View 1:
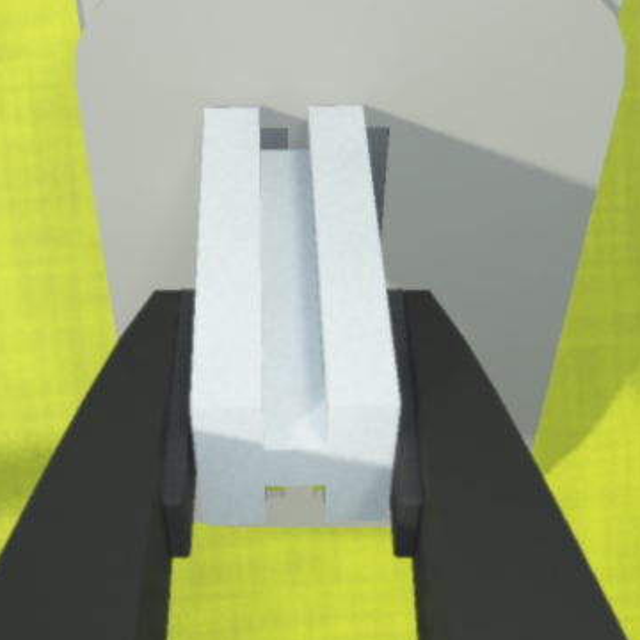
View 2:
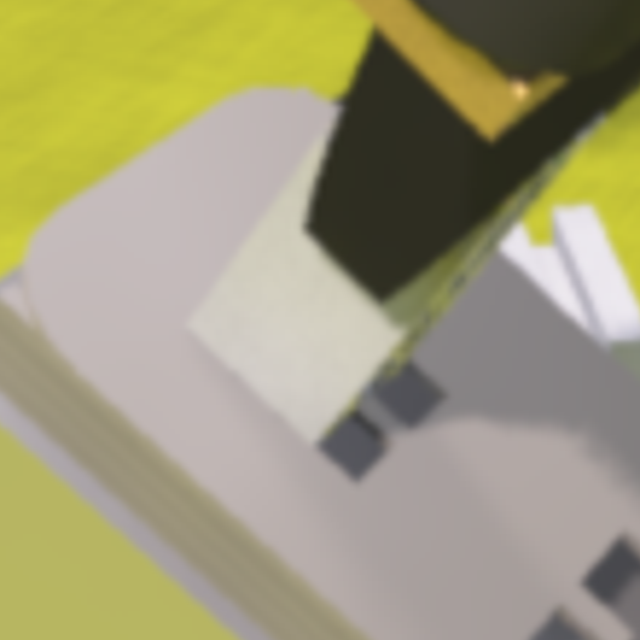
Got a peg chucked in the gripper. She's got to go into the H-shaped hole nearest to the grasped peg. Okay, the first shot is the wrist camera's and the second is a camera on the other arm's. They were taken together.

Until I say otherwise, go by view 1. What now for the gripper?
Move the peg 2.2 mm right and 5.0 mm farther from the camera. Then slide it straight in.
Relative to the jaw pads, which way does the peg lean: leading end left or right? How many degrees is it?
2° left
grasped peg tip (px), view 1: (284, 168)
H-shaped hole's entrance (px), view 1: (301, 195)
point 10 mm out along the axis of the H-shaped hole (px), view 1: (301, 245)
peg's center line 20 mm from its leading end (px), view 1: (288, 274)
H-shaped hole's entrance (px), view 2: (333, 373)
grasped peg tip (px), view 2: (294, 349)
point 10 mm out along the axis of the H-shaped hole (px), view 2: (371, 323)
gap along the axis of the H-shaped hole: 0.5 mm
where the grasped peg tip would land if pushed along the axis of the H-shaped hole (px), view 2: (292, 352)
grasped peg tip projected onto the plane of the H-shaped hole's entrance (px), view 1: (284, 166)
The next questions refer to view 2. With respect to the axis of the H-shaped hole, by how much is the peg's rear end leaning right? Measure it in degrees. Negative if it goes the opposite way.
1
